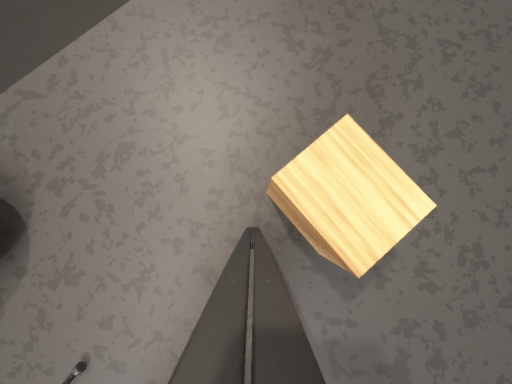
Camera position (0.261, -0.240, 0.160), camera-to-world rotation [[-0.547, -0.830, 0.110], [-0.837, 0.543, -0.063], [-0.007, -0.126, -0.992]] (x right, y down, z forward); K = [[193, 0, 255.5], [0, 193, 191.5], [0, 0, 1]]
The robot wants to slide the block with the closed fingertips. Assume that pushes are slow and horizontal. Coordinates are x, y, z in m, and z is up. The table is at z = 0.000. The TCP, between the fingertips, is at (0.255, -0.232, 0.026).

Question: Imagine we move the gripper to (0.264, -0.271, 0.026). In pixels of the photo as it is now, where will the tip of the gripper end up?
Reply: (291, 187)

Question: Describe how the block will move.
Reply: It slides, and turns clockwise by about 15° (seen from above).
